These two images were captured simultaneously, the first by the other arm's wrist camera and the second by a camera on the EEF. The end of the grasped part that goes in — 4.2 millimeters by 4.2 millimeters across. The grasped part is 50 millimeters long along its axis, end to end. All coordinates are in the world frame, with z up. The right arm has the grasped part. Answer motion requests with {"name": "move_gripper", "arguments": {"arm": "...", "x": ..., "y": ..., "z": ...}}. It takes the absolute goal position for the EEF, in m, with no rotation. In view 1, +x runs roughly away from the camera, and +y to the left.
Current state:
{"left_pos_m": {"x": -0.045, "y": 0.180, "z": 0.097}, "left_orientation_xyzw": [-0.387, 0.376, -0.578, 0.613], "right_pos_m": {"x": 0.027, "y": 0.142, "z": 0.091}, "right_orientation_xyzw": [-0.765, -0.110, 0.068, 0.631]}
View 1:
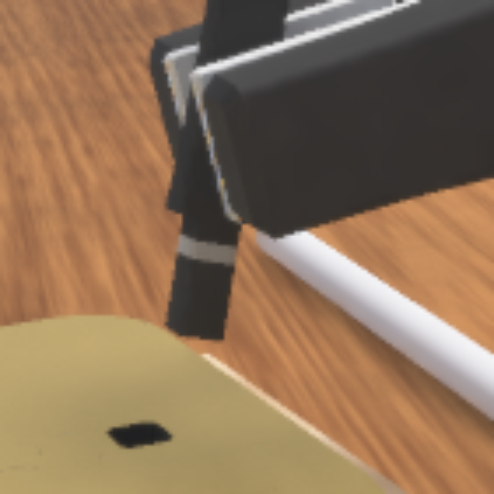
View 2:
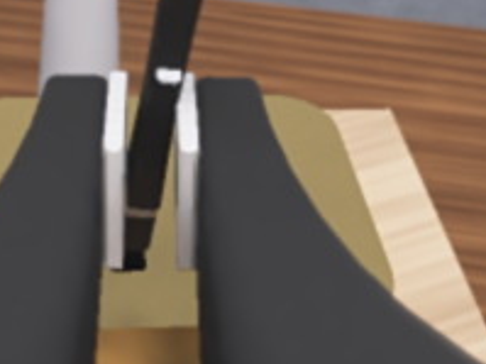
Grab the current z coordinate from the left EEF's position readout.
0.097 m
